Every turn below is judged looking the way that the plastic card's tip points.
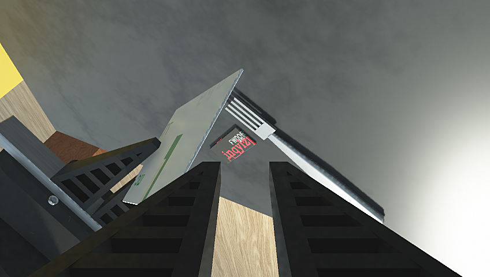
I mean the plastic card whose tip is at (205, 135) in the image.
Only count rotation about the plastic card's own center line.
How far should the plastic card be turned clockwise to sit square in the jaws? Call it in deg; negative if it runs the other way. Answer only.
-15
